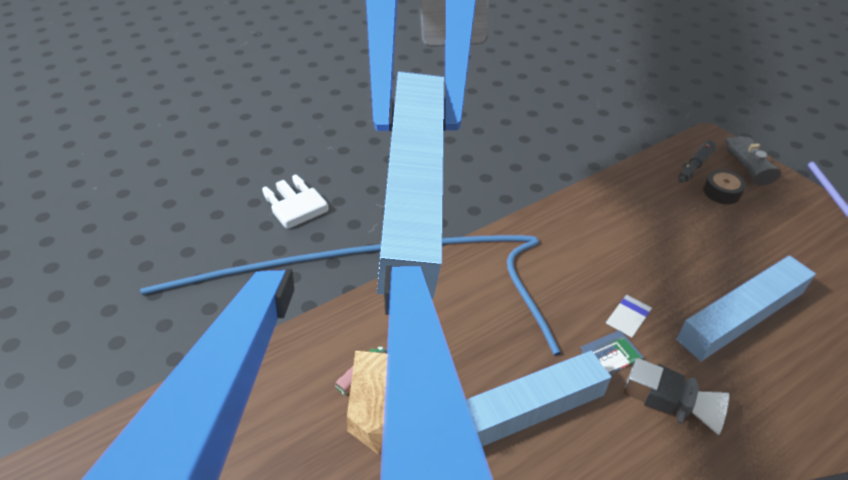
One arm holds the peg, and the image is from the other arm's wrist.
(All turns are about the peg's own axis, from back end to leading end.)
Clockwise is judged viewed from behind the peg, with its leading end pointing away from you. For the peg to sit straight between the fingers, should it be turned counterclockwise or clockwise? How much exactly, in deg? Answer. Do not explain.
Clockwise, 8°
